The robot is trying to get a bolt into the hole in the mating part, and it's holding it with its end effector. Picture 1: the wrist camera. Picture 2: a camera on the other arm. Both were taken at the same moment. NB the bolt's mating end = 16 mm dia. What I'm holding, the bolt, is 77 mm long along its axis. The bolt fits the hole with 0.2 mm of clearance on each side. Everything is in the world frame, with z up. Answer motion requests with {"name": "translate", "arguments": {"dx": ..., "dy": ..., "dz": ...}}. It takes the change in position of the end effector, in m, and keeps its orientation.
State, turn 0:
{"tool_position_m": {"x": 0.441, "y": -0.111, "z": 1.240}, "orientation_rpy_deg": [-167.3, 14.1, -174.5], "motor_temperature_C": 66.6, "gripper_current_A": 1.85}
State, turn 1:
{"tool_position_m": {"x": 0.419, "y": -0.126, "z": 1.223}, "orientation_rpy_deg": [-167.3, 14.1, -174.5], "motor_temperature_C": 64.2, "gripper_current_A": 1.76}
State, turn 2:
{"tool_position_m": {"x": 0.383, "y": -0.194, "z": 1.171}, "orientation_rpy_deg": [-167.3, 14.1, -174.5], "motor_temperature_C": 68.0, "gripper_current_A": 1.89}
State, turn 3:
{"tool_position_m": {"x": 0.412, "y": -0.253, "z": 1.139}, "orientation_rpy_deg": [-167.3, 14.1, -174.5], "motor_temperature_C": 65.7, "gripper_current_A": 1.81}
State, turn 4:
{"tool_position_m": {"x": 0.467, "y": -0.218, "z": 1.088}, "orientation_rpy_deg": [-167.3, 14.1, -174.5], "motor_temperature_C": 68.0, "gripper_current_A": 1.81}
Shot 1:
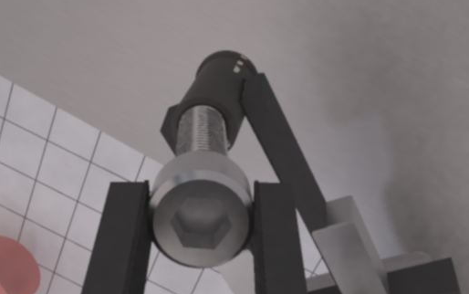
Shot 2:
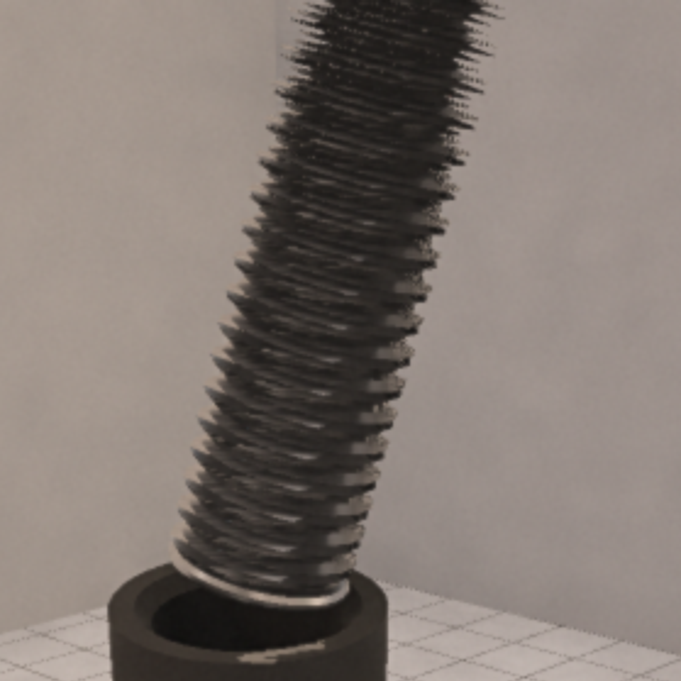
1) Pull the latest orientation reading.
[-167.3, 14.1, -174.5]
